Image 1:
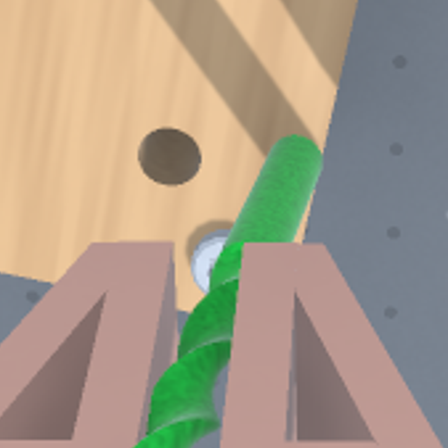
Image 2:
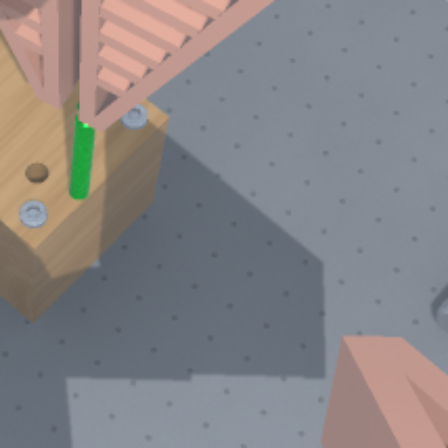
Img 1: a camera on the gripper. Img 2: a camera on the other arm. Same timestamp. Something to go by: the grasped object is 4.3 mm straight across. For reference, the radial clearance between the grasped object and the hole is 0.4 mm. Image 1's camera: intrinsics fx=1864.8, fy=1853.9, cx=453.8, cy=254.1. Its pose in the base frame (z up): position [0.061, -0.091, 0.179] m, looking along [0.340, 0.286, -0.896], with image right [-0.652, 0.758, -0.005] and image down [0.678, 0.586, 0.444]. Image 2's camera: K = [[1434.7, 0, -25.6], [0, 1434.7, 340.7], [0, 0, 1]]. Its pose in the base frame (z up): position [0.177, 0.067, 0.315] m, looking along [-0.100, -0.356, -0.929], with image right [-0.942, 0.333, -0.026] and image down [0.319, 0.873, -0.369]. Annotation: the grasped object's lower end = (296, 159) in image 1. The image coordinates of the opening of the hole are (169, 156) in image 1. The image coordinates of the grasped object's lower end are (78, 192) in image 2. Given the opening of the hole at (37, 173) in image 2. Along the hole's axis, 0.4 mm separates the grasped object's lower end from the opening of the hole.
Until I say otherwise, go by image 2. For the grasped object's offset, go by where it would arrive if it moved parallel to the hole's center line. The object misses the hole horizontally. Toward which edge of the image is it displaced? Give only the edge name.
right
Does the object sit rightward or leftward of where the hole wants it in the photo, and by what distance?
Rightward, 9 mm
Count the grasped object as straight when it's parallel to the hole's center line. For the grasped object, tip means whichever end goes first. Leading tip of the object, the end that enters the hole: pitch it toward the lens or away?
Away
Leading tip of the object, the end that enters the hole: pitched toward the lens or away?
Toward the lens
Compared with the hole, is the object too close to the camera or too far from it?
Too close
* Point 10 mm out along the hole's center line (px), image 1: (150, 209)
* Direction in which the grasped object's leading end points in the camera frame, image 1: [0.05, -0.34, 0.94]
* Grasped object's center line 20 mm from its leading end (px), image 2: (84, 136)
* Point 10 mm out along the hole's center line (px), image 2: (37, 150)
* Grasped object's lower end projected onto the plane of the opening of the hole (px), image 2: (78, 193)
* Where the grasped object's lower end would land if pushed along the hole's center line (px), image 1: (296, 157)
